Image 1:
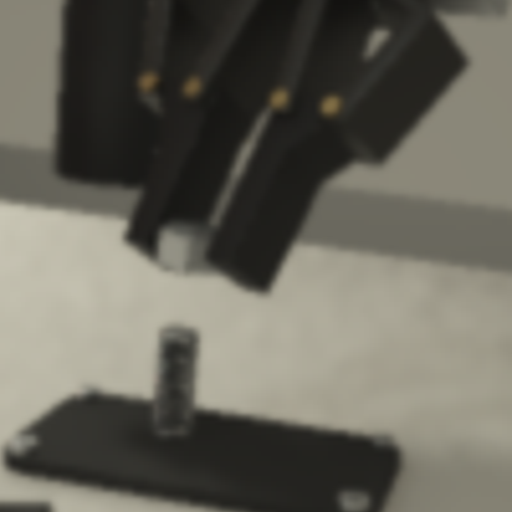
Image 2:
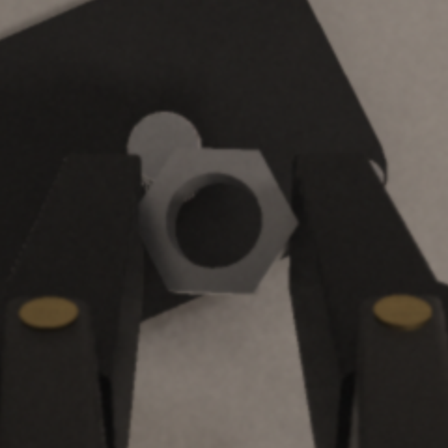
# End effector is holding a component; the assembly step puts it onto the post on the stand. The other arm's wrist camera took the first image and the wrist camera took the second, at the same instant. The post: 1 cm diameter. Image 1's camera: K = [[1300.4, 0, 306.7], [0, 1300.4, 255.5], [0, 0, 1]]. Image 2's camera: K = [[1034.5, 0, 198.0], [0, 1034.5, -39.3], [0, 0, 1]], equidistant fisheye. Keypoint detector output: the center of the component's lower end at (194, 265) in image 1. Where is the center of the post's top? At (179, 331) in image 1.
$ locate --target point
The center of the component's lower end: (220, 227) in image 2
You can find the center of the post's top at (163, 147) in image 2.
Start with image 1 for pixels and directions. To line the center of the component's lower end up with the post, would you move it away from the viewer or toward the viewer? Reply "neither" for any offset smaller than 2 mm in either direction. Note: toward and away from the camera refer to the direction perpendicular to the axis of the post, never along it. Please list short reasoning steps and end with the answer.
Leading end at (194, 265), post at (179, 331)
Gap along the axis ≈ 12.7 mm
Pushed straight on, it lands at (190, 316)
Its miss has a component of 15.6 px away from the viewer
Scale that way ≈ 1.12 px/mm
Offset = 15.6 / 1.12 = 13.9 mm
Final answer: toward
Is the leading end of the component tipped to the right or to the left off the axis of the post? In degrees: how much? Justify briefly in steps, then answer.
Leading end at (194, 265)
10 mm back along its center line: (199, 225)
If it were straight, that would be at (197, 225)
The difference has a component of 2.4 px to the right
At about 4.19 px/mm, that's 2.4 / 4.19 = 0.6 mm
Its tail end leans asin(0.6 / 10) = 3° that way, so its leading end points to the left
Final answer: left, 3 degrees
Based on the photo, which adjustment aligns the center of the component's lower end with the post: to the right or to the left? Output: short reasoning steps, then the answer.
Leading end at (194, 265), post at (179, 331)
Gap along the axis ≈ 12.7 mm
Pushed straight on, it lands at (190, 316)
Its miss has a component of 9.7 px to the right
Scale that way ≈ 4.21 px/mm
Offset = 9.7 / 4.21 = 2.3 mm
Final answer: left
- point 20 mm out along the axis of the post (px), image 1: (185, 247)
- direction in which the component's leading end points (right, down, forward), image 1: [-0.15, 0.96, 0.25]
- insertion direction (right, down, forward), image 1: [-0.09, 0.97, 0.21]
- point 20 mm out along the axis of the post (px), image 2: (154, 116)
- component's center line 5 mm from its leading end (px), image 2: (216, 223)
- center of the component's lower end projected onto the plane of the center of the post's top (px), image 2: (220, 236)
